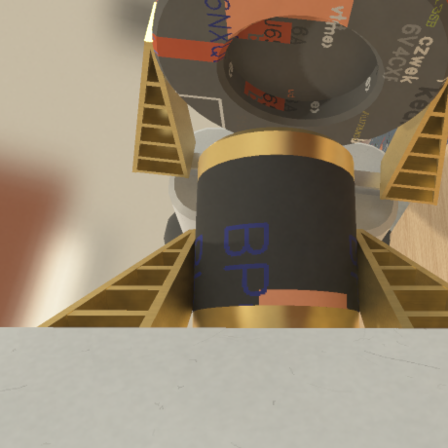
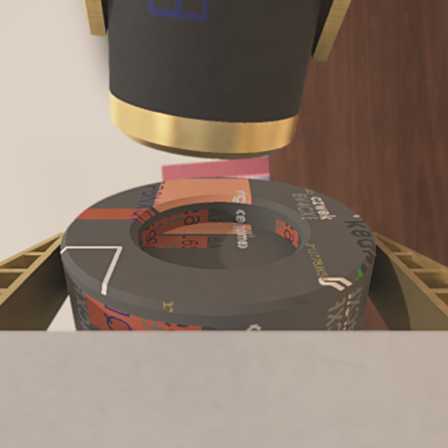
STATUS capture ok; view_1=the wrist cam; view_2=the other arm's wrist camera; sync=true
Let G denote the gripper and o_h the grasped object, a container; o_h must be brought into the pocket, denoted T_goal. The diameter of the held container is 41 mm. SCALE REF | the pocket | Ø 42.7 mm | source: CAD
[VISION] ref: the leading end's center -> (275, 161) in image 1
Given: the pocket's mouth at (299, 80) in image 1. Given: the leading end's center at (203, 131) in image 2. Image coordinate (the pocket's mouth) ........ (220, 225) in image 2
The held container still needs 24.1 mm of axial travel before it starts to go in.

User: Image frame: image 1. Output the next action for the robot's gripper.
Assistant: Swing the container's rear end 6° to the left and 3° toward the viewer, pivoting on its leading end. Move the container 3.9 mm to the right and 1.8 mm toward the viewer. Then slide it straight in.
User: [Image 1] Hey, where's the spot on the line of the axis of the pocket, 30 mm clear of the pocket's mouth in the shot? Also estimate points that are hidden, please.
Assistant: (288, 180)
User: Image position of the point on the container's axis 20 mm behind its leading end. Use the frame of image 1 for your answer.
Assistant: (275, 233)
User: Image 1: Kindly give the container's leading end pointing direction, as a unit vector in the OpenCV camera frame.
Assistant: [0.00, -0.98, 0.19]
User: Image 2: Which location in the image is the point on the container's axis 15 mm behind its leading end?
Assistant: (209, 59)
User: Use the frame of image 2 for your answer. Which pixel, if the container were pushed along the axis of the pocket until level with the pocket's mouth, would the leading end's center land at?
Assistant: (204, 228)
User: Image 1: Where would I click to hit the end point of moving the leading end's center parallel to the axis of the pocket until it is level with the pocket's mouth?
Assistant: (284, 83)
